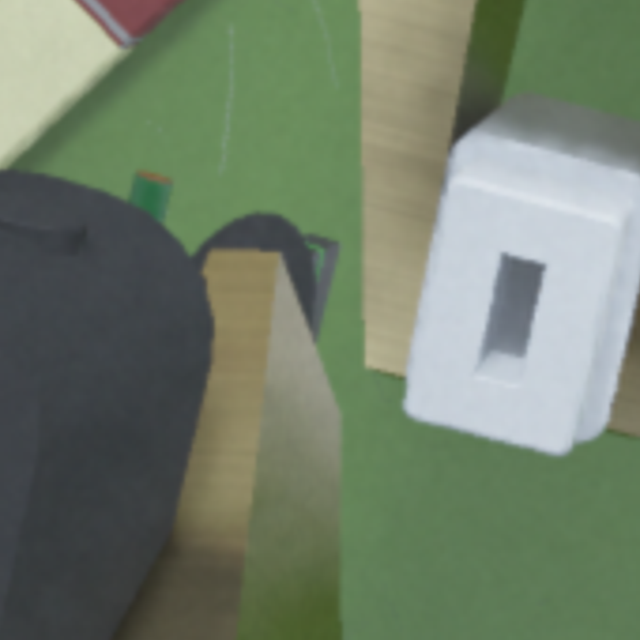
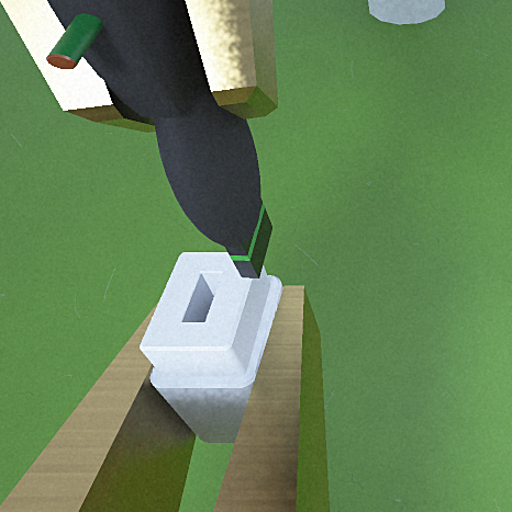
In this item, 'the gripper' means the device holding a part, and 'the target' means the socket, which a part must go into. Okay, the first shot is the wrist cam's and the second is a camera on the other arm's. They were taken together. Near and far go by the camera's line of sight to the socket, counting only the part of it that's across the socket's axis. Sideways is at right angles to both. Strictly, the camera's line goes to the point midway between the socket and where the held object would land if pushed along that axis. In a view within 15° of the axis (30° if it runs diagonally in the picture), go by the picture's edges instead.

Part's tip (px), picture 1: (312, 297)
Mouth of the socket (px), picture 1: (509, 320)
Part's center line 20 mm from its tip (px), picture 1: (188, 361)
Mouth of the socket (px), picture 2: (202, 295)
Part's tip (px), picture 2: (258, 252)
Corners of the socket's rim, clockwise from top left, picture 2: (200, 271), (222, 271), (204, 321), (181, 321)
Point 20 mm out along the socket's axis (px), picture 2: (130, 168)
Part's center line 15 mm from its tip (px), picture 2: (210, 150)
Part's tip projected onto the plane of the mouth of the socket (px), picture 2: (279, 305)
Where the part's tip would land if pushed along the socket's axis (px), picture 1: (357, 256)
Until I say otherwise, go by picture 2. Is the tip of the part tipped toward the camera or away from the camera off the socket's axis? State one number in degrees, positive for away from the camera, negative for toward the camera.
6.6
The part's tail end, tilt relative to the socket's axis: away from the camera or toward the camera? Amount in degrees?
Toward, 6.6 degrees
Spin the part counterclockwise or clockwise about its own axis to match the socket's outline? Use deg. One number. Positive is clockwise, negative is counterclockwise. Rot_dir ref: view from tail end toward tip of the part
-1.7
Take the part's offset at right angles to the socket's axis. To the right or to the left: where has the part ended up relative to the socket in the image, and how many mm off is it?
To the right, 8 mm
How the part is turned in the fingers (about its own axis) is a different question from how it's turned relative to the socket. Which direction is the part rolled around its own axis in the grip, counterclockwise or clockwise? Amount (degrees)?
Clockwise, 15.5 degrees
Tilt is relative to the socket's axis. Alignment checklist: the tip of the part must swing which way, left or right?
left
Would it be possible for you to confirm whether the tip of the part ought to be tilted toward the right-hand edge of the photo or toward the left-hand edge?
It ought to be tilted toward the left-hand edge.
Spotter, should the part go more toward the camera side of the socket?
No
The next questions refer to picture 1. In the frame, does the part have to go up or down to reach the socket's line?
It has to go down in the frame.
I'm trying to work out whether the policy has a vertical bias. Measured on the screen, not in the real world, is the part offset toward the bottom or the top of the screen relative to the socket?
Top
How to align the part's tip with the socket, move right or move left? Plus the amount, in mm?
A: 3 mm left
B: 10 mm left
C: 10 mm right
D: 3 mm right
C
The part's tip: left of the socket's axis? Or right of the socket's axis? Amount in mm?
Left, 10 mm
